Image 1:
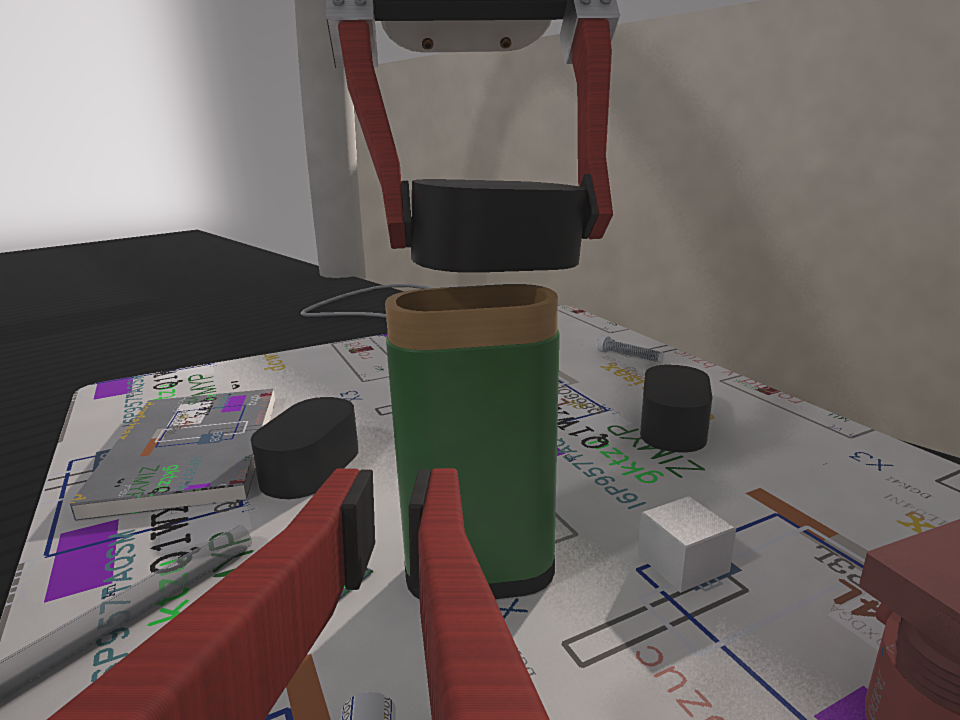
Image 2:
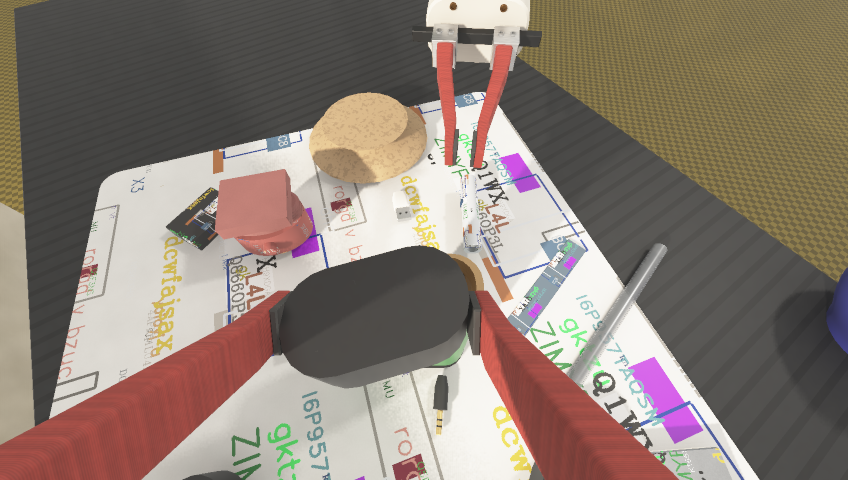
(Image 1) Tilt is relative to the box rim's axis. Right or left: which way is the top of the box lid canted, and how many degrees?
Right, 4 degrees

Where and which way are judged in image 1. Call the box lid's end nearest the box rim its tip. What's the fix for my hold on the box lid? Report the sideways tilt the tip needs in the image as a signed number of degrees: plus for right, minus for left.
4°

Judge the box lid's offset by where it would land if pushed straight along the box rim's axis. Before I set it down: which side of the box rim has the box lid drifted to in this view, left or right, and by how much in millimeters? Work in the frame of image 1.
Right, 9 millimeters

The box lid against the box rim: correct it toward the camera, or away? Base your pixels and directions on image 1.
toward the camera
